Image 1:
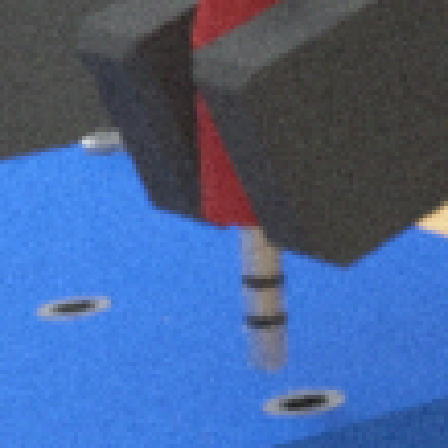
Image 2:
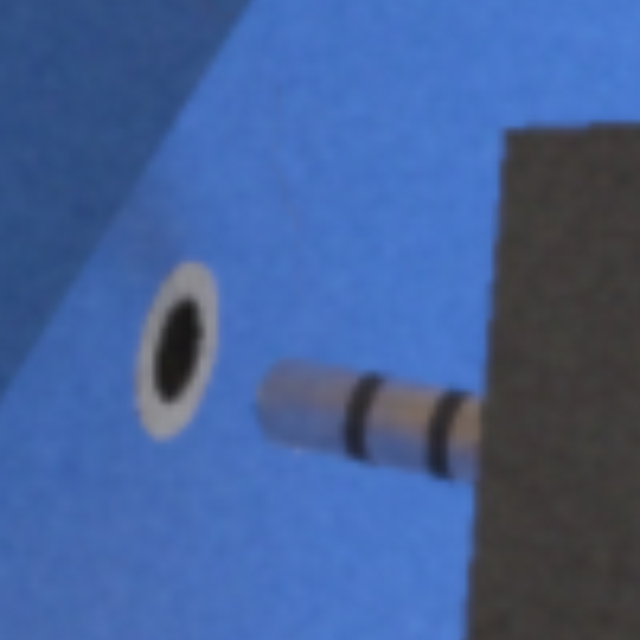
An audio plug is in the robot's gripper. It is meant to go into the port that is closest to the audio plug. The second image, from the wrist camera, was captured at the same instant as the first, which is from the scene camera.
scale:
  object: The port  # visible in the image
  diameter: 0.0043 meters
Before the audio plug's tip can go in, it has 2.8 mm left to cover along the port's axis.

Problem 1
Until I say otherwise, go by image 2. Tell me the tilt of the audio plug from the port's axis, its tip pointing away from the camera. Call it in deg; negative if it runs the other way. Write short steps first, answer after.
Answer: If it were straight, the audio plug would be seen about 67° from end-on
It's seen about 63° from end-on
Its rear end leans 67 - 63 = 4° nearer to the camera, so its tip points further from the camera
Final answer: +4
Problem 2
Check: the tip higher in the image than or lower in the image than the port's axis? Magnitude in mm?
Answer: Lower, 1.1 mm
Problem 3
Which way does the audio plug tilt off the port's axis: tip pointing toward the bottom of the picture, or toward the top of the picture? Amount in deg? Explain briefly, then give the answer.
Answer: Tip at (269,397)
10 mm back along its center line: (499,444)
If it were straight, that would be at (506,446)
The difference has a component of 1.0 px toward the top of the picture
At about 26.24 px/mm, that's 1.0 / 26.24 = 0.0 mm
Its rear end leans asin(0.0 / 10) = 0° that way
Final answer: 0°
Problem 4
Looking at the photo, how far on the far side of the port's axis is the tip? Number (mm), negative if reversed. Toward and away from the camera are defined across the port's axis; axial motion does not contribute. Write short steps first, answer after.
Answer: Image 2: tip at (269,397), port at (177,350)
Image 1: tip at (268,368), port at (304,402)
Let g be the gap along the axis, d the offset away from image 2's camera, and s the offset downward in image 2
s ≈ 1.1 mm
In image 2 it looks 3.9 mm out along the axis: 0.91 g + 0.41 d = 3.9
In image 1 it looks -2.6 mm across the axis (right is positive): -0.91 d + 0.42 s = -2.6
Solving: g = 2.8 mm, d = 3.4 mm
Final answer: +3.4
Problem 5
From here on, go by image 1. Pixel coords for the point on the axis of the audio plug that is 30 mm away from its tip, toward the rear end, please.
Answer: (250,28)
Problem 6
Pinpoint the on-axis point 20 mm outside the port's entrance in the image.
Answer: (275,177)
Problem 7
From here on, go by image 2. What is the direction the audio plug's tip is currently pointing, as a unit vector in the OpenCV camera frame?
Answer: [-0.91, -0.16, 0.39]
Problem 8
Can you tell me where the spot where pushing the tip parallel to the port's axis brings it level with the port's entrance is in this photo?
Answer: (206,384)
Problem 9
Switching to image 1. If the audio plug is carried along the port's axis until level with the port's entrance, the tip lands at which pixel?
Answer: (272,398)
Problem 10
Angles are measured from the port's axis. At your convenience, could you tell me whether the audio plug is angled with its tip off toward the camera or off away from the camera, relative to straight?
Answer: Away
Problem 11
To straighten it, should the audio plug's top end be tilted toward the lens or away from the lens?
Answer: Away from the lens, 2 degrees.
